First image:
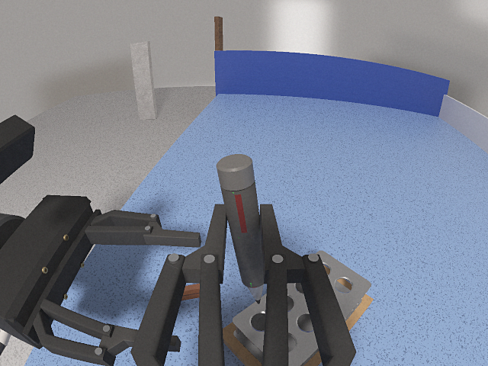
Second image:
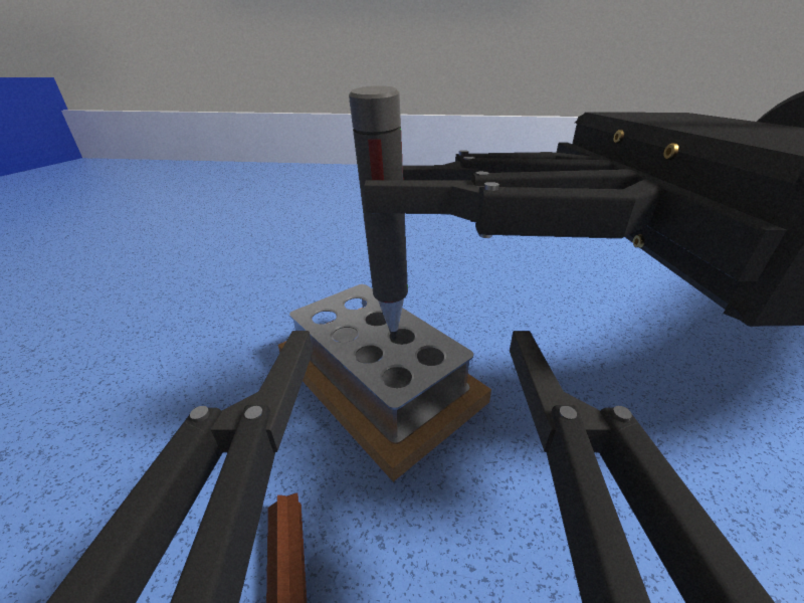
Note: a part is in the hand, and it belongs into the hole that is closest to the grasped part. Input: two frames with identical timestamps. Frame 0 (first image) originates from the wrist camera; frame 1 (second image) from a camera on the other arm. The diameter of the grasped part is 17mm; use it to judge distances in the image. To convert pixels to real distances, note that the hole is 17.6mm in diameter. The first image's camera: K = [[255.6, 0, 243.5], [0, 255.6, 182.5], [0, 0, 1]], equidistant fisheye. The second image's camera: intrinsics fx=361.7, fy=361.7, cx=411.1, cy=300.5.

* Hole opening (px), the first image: (261, 321)
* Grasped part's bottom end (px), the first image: (258, 303)
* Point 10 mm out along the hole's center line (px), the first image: (262, 316)
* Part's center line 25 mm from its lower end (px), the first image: (255, 284)
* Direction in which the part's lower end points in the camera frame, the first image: [0.13, 0.85, 0.51]
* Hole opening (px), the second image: (397, 375)
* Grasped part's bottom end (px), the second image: (394, 339)
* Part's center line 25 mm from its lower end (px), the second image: (391, 303)
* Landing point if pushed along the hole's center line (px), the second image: (395, 380)
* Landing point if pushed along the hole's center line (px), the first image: (257, 320)
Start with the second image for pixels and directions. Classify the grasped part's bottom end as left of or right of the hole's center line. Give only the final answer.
Left
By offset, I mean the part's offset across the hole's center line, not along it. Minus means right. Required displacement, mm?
-1 mm
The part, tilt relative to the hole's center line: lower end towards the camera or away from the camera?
Away
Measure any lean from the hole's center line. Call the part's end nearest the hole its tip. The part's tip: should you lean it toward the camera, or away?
toward
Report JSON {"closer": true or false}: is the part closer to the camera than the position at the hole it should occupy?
{"closer": true}
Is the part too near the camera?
Yes
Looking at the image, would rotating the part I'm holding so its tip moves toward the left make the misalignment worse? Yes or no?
No
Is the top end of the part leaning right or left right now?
Left
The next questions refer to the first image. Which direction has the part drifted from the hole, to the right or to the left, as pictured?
It has drifted to the left.
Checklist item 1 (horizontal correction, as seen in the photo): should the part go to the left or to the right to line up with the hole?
Right
